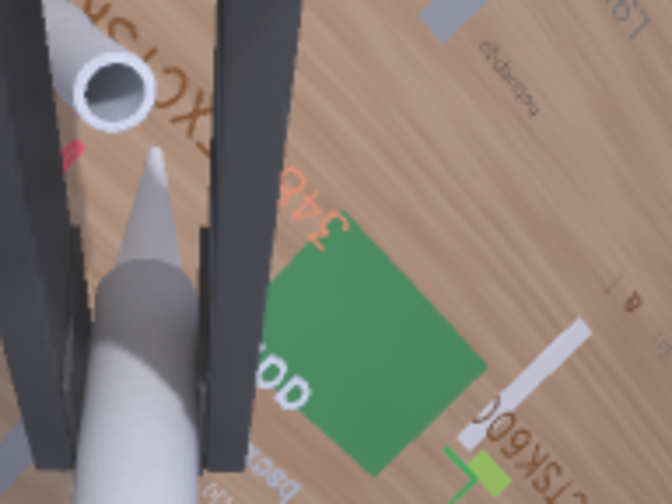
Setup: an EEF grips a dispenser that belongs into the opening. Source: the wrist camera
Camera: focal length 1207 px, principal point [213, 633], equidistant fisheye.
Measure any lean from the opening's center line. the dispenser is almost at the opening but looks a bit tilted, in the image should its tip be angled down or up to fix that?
its tip should be angled down.
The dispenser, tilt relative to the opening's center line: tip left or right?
Right
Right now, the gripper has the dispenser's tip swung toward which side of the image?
Right
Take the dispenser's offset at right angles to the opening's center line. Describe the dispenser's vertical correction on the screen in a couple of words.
Move it up
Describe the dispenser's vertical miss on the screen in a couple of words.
Too far down
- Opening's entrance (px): [115, 92]
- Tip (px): [155, 152]
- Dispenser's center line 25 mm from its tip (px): [150, 226]
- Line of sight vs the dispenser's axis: 27 degrees
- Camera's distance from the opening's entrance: 23.6 cm
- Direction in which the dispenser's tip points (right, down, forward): [-0.01, -0.76, 0.65]
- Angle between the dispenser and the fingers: 66 degrees
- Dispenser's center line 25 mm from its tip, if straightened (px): [197, 193]
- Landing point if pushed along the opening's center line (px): [111, 109]
